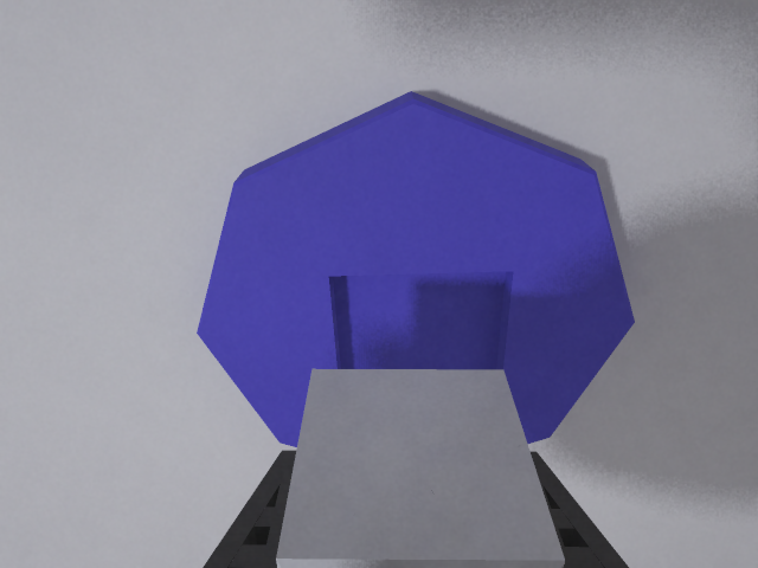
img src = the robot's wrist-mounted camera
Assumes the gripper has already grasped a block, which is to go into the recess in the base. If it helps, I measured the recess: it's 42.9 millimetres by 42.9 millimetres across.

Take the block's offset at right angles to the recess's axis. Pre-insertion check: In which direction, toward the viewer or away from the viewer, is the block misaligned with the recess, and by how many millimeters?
Toward the viewer, 1 mm

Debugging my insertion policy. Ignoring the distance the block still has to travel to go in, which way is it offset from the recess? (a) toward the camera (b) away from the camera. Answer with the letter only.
a

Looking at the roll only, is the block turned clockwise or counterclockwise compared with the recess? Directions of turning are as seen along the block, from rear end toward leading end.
Clockwise

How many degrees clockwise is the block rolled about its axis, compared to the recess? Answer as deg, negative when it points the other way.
2

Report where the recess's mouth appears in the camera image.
(420, 348)

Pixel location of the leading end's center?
(405, 436)

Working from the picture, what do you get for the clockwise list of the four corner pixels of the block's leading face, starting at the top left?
(316, 369), (498, 370), (480, 493), (325, 492)

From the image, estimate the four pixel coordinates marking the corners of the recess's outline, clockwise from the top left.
(328, 276), (513, 271), (499, 410), (341, 414)

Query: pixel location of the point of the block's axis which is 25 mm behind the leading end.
(411, 554)

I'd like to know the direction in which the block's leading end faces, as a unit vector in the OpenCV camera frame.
[0.00, -0.48, 0.87]

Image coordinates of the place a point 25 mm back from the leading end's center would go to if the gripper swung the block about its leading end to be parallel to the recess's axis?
(411, 554)

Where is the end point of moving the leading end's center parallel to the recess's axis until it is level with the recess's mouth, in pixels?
(400, 346)
